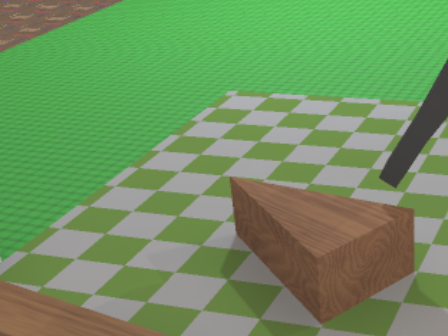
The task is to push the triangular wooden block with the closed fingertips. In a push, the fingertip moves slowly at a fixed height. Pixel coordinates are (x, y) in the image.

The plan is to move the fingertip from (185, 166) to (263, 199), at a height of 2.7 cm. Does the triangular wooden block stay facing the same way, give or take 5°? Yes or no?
Yes
